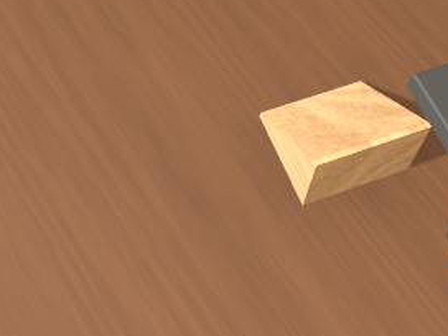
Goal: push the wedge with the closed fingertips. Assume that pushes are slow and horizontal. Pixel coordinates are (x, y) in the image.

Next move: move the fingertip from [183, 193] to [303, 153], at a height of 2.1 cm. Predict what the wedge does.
It slides along with almost no turn.
